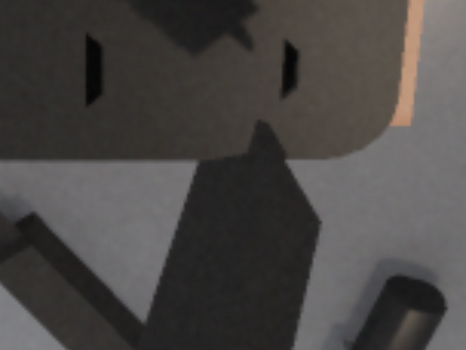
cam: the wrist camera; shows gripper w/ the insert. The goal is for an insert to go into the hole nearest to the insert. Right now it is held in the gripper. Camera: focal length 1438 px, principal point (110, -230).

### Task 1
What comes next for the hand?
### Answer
Tilt the insert's rear end 18 deg right and 4 deg toward the camera, pivoting on its tip. Turn it 28 deg clockwise, as seen from its rear end. Move the insert 3.0 mm right and 1.1 mm toward the camera. Then slide it straight in.
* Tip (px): (274, 139)
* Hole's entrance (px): (290, 69)
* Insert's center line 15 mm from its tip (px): (243, 251)
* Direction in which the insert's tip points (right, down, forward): [0.29, -0.51, 0.81]
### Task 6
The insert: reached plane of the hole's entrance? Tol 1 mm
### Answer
No
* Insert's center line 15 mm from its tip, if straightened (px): (291, 242)
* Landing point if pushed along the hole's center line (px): (264, 82)
